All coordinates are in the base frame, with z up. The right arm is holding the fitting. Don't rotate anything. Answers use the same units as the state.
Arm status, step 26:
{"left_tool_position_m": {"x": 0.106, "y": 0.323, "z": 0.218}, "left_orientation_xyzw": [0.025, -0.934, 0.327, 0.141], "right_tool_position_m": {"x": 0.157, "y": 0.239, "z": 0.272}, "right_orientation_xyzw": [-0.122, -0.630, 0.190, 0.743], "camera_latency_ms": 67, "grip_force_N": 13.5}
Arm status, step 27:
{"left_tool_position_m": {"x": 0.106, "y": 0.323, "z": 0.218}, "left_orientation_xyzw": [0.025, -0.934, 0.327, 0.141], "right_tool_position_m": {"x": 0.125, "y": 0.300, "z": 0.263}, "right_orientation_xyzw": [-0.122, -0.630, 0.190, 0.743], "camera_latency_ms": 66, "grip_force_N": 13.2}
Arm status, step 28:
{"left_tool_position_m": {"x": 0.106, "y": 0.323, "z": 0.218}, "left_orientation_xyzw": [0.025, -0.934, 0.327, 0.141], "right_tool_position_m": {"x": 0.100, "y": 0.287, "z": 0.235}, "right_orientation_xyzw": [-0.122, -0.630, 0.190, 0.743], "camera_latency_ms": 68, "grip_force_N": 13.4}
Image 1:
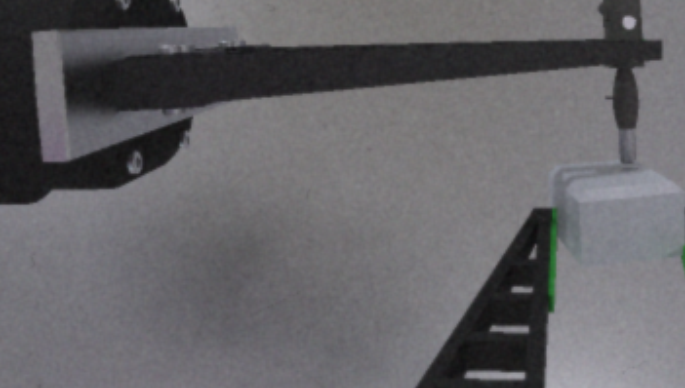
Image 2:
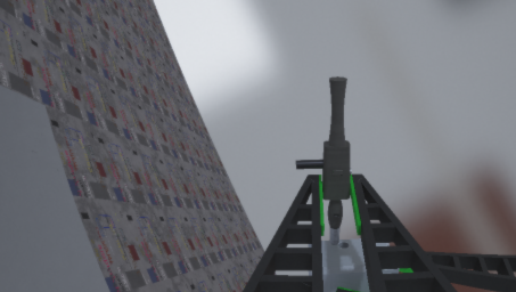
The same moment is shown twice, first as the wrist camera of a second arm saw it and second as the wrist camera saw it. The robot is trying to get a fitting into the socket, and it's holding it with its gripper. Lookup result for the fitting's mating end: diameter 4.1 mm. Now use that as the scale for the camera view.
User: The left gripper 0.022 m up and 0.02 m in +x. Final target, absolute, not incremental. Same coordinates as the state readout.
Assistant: {"x": 0.126, "y": 0.323, "z": 0.240}
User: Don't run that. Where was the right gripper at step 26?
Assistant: {"x": 0.157, "y": 0.239, "z": 0.272}
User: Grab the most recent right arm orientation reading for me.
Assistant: [-0.122, -0.630, 0.190, 0.743]
